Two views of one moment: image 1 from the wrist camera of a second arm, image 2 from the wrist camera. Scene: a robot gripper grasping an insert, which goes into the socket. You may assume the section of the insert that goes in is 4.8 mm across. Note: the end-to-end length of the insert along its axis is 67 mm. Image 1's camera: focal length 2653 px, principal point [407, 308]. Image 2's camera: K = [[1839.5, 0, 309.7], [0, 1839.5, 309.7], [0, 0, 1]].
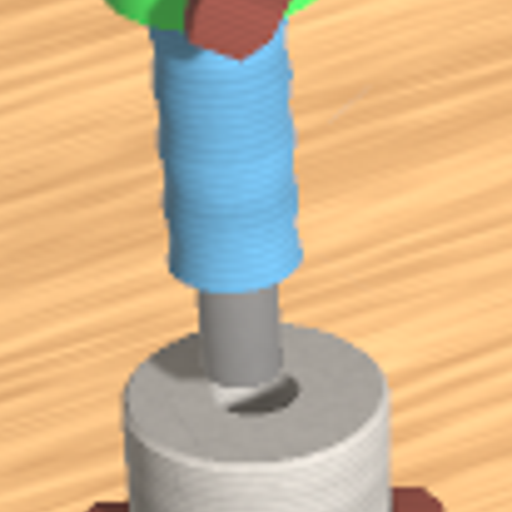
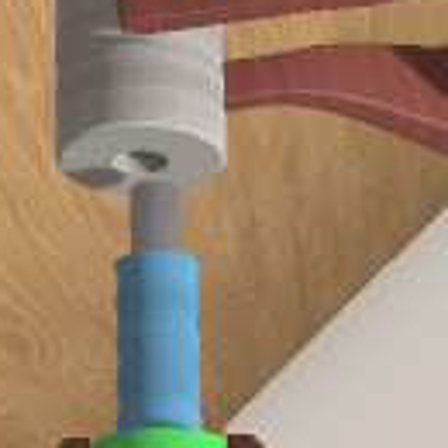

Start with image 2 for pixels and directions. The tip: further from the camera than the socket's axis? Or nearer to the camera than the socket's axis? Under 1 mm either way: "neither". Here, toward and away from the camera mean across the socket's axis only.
neither
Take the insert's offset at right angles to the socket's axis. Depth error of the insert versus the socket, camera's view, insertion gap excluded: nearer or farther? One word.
farther
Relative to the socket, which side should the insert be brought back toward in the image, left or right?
Left
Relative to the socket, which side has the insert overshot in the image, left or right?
Right
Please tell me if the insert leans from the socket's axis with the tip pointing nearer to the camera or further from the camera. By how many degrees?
Nearer, 1.2°
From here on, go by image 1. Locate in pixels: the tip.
[243, 367]
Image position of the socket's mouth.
[255, 389]
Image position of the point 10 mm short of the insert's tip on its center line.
[232, 221]
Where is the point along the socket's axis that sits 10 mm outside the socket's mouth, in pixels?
[248, 246]
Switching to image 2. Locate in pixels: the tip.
[154, 189]
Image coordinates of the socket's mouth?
[141, 162]
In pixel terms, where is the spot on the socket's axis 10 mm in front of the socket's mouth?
[142, 260]
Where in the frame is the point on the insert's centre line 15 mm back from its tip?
[157, 340]
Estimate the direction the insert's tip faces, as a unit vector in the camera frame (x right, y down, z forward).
[-0.04, -0.95, 0.32]
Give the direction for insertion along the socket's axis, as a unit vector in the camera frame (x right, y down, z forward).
[-0.04, -0.94, 0.34]
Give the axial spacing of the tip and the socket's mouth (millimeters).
2.5 mm
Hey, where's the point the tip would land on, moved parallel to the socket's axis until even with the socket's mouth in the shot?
[154, 165]
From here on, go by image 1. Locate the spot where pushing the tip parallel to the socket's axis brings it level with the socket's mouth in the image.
[244, 402]
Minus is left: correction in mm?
0.7 mm
